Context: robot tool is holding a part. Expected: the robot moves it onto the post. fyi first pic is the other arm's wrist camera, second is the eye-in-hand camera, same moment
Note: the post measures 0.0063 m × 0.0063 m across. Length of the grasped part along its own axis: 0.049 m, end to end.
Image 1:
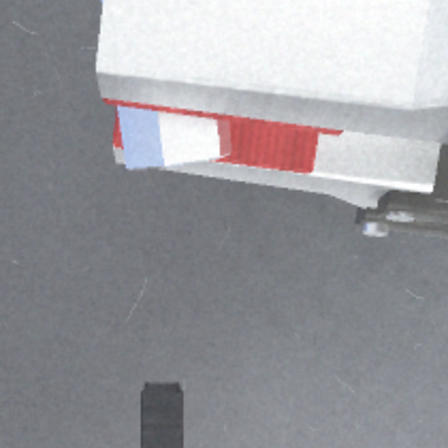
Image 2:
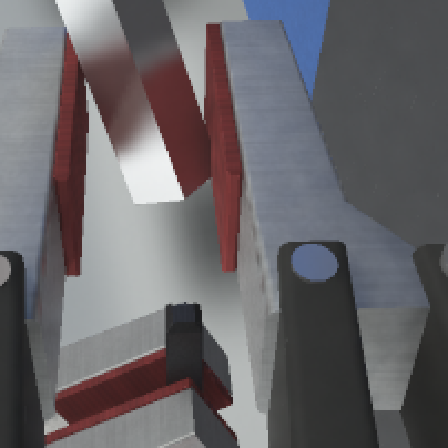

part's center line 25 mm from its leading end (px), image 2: (118,30)
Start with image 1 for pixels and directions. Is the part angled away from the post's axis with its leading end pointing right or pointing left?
right
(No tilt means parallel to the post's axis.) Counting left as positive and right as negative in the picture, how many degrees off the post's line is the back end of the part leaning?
8°
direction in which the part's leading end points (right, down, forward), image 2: [0.32, 0.89, 0.32]
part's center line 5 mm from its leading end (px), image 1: (175,124)
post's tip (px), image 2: (183,313)
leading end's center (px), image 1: (180,162)
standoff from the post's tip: 31.6 mm
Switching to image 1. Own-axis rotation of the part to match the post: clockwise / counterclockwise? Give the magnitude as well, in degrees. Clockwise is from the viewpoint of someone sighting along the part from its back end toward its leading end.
clockwise, 13 degrees
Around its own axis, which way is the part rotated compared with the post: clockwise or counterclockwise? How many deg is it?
counterclockwise, 13 degrees
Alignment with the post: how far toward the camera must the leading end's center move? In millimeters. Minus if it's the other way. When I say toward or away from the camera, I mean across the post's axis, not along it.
-1.7
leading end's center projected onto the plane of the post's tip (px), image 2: (174,325)
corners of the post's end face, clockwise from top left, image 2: (167,302), (197,301), (199,324), (169,325)
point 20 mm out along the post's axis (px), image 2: (183,223)
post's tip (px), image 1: (162,383)
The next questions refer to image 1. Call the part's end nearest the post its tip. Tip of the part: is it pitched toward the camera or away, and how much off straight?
Away, 17°
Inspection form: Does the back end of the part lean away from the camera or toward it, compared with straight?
The back end leans 17° toward the camera.
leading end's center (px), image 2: (172,176)
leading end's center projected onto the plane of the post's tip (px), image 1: (180,383)
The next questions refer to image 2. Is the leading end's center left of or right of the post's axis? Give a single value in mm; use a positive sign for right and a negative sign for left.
-1.6
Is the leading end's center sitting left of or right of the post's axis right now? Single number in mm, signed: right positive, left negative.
-1.6
